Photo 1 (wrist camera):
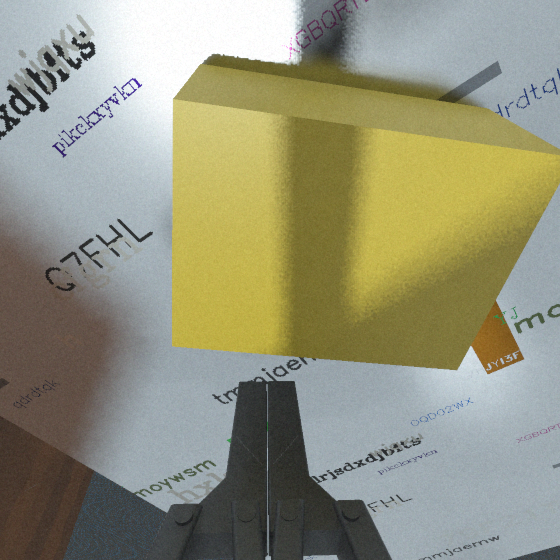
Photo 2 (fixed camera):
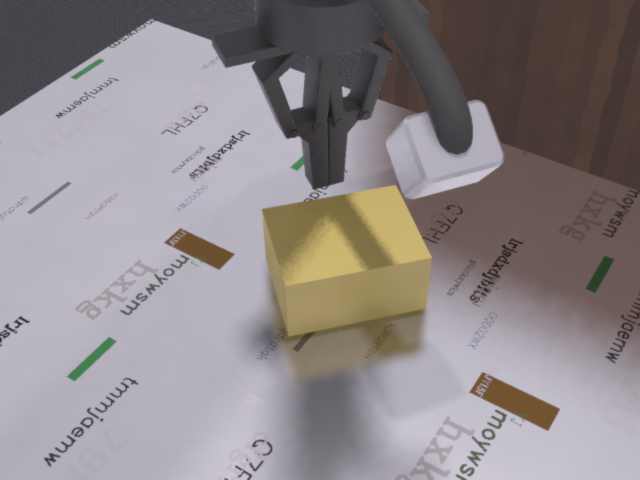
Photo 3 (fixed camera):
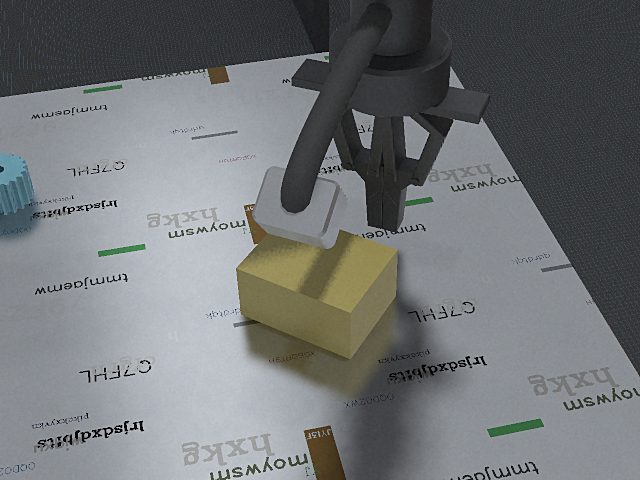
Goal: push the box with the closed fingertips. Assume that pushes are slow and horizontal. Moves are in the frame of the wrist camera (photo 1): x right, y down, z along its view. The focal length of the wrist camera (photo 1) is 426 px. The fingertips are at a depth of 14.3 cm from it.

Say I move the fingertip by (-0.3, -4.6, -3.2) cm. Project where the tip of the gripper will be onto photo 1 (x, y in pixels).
(253, 253)

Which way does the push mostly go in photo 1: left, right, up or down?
up

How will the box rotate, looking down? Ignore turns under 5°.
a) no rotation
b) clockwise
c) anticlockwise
b
